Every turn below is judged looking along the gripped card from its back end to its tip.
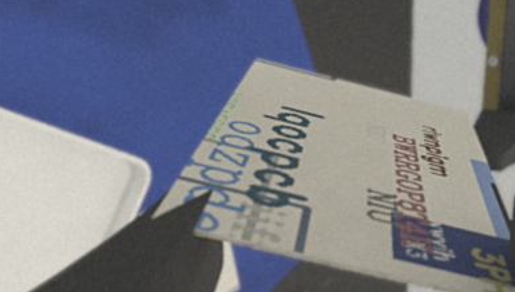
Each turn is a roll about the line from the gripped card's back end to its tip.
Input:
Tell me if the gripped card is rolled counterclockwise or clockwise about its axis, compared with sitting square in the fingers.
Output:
clockwise
